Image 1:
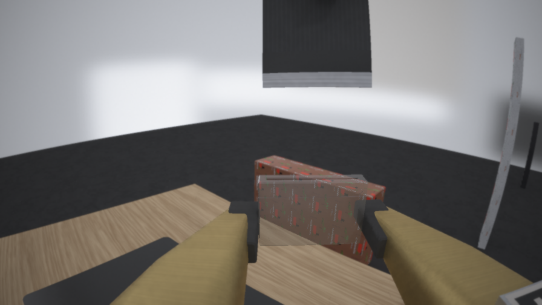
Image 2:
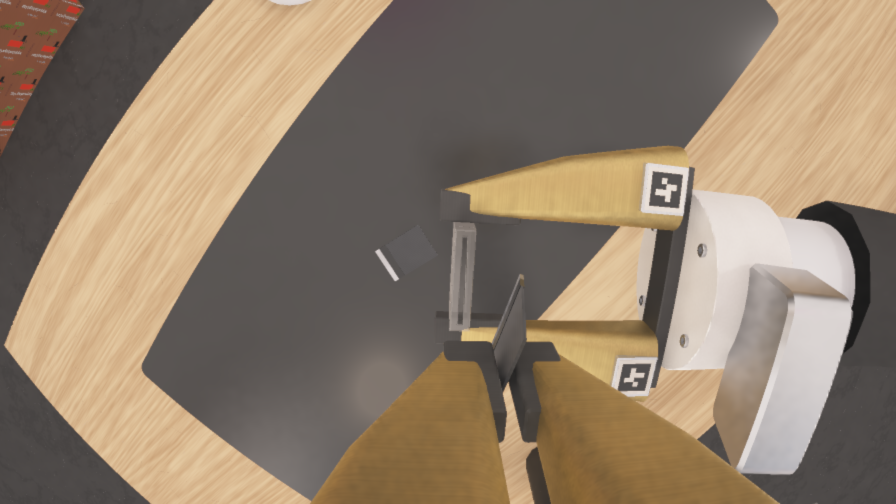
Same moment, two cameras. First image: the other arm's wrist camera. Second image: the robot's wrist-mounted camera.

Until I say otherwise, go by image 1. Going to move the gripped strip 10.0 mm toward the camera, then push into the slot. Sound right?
No. That move goes the wrong way. Tilt the gripped strip's rear end 7.8° toward the camera, pivoting on its leading end. Roll it 15.7° counterclockwise, as seen from its rear end. Shift the gripped strip 10.0 mm away from the camera. Then guide it straight in.
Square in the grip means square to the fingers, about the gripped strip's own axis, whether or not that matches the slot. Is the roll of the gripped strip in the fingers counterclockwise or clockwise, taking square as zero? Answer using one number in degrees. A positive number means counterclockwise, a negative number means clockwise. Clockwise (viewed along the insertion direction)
-16.9
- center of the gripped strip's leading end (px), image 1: (316, 87)
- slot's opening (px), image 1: (313, 178)
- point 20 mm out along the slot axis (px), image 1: (315, 117)
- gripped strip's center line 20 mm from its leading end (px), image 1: (315, 16)
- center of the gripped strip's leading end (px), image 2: (502, 322)
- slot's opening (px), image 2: (462, 282)
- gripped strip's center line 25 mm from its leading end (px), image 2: (499, 364)
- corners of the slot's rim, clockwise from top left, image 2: (462, 237), (468, 238), (462, 324), (457, 324)
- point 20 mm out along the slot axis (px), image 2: (465, 303)
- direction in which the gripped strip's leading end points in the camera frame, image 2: [0.13, -0.24, 0.96]
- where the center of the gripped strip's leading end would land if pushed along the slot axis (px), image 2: (491, 288)
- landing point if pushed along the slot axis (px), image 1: (312, 190)
